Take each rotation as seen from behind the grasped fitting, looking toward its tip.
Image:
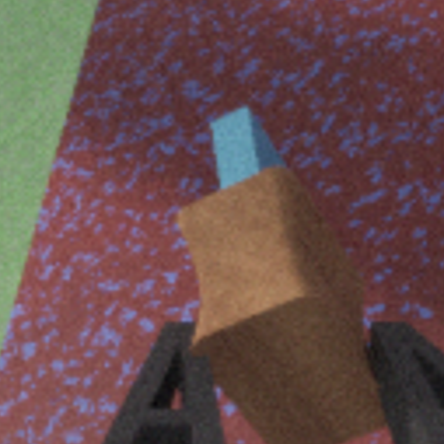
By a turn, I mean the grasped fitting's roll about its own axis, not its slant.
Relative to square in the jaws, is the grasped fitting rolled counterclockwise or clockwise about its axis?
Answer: Counterclockwise

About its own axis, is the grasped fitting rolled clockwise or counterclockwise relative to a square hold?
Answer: Counterclockwise
